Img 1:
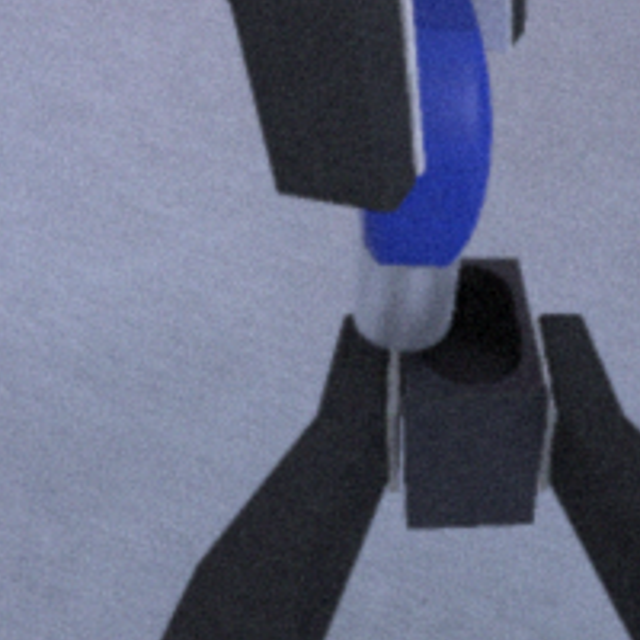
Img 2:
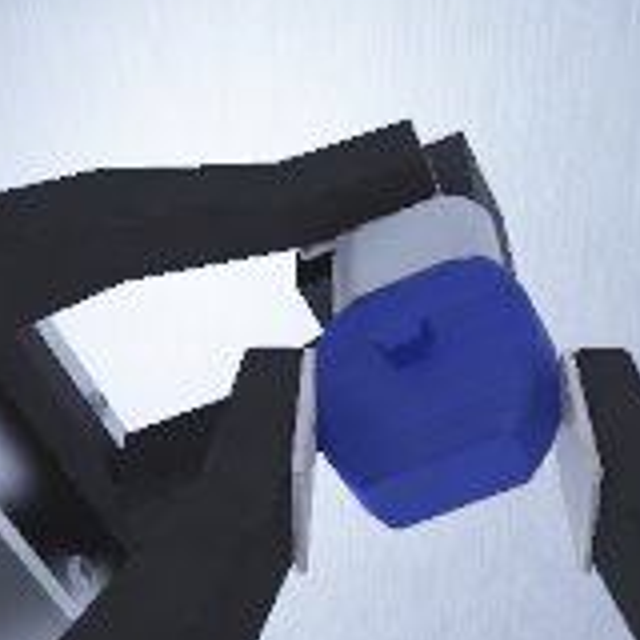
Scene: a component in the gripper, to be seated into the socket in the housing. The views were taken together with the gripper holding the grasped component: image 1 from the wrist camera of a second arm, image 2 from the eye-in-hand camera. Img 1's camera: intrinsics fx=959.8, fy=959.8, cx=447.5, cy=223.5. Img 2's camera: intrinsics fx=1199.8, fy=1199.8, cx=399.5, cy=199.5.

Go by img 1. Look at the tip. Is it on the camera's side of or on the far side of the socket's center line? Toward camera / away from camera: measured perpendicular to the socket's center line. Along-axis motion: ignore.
Far side
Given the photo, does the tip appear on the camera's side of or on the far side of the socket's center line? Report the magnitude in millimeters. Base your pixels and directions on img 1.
Far side, 3.2 mm
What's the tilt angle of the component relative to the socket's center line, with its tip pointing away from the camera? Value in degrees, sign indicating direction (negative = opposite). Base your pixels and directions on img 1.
-0.6
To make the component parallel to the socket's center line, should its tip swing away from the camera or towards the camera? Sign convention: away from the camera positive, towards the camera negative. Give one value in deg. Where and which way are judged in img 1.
+0.6
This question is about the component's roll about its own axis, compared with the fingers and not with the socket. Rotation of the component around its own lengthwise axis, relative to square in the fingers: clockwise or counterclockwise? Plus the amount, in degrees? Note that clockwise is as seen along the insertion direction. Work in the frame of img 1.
Counterclockwise, 25.8°
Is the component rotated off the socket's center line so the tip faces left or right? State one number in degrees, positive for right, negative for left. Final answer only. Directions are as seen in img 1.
-5.2
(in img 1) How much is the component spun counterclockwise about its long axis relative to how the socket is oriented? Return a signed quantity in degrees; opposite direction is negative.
+1.1
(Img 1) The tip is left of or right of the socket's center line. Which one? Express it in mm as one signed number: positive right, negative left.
-8.9
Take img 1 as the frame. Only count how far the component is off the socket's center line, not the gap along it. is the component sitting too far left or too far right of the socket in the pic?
too far left
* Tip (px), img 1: (399, 294)
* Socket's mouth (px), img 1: (468, 320)
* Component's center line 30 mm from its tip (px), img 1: (423, 86)
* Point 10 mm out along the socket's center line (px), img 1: (471, 257)
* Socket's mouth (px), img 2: (410, 297)
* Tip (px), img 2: (412, 245)
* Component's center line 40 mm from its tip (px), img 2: (449, 480)
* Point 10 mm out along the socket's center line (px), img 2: (415, 343)
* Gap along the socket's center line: 1.3 mm
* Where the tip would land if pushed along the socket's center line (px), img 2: (411, 239)
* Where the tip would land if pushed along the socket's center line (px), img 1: (399, 302)
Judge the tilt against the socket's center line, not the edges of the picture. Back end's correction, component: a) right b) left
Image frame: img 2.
b
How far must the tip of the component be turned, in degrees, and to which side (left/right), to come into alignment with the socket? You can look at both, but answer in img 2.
1.9 degrees, right
